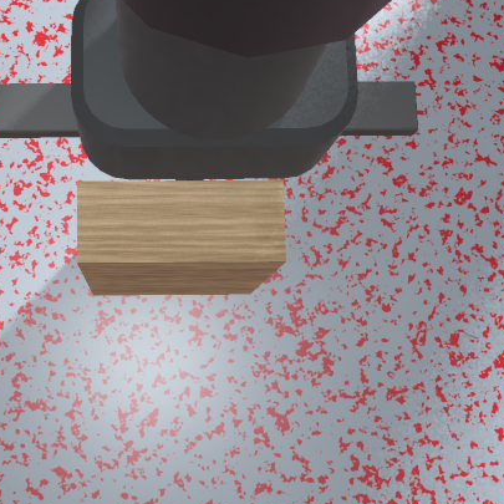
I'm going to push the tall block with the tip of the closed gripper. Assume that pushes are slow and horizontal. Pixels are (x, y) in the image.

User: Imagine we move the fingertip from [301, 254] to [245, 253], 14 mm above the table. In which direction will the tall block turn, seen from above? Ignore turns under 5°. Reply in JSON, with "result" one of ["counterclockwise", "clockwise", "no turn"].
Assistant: {"result": "no turn"}
